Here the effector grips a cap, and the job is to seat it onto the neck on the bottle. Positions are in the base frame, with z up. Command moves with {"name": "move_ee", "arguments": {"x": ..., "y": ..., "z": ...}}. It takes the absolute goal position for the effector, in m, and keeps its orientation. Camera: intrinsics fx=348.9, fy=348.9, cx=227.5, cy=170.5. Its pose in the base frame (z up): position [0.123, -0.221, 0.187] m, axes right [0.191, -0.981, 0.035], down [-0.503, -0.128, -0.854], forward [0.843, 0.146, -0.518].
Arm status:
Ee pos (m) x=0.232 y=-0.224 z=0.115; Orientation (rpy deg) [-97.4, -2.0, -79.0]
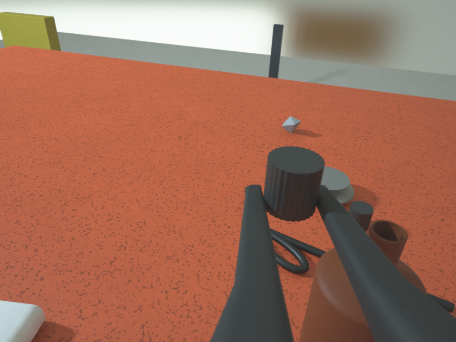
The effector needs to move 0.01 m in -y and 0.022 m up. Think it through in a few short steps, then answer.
Now at x=0.232 y=-0.224 z=0.115
Move by x=0.000 y=-0.010 z=0.022
x: 0.232 + 0.000 = 0.232
y: -0.224 - 0.010 = -0.234
z: 0.115 + 0.022 = 0.137
Final answer: {"name": "move_ee", "arguments": {"x": 0.232, "y": -0.234, "z": 0.137}}

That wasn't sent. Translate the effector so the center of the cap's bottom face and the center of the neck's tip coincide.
{"name": "move_ee", "arguments": {"x": 0.240, "y": -0.262, "z": 0.104}}

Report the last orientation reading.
[-97.4, -2.0, -79.0]
